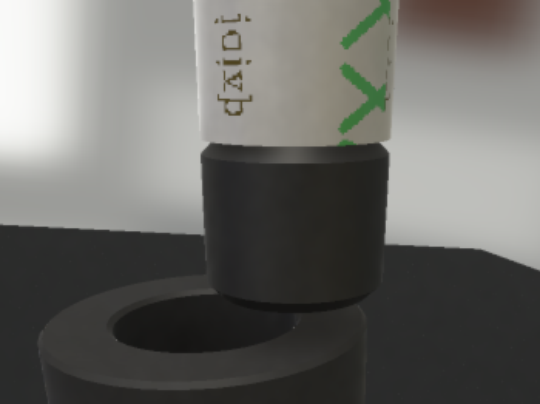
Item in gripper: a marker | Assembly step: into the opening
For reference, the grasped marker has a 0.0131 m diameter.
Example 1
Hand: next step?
Shift the marker 7.0 mm left and 3.0 mm farther from the camera. Then slide it straight in.
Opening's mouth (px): (205, 316)
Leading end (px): (294, 289)
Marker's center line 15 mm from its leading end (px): (295, 72)
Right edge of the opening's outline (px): (296, 312)
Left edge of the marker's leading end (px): (220, 291)
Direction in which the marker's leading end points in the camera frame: [0.00, 0.92, 0.40]
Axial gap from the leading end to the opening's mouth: 2.8 mm
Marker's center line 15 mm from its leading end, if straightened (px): (289, 72)
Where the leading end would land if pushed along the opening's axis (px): (295, 325)
